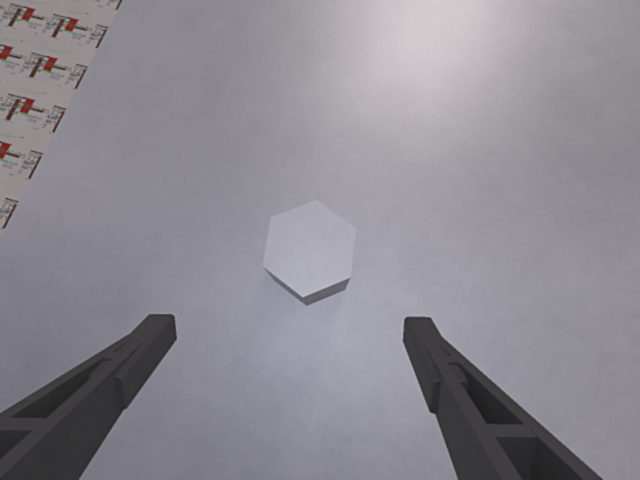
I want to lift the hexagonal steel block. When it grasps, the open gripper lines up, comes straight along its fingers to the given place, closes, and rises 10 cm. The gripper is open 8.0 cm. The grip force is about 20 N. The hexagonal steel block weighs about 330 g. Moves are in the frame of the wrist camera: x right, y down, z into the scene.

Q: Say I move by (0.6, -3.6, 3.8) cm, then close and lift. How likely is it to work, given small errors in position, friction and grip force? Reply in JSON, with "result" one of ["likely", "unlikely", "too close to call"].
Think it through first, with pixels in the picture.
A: Open fingertips: (220, 228) and (397, 229)
Their height above the table: 2.4 cm
Way in: clear.
The fingers overlap it by 1.9 cm from their tips.
Width at the pads: 3.6 cm
Once gripped, the pads press on it head-on.
Weight: about 330 g
Center of mass: (311, 256)
The pads can hold that.
Answer: {"result": "likely"}

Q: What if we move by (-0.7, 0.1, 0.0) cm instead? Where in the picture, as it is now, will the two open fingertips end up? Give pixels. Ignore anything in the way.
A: (156, 329) and (382, 331)

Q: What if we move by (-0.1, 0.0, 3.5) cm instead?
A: (202, 309) and (383, 311)
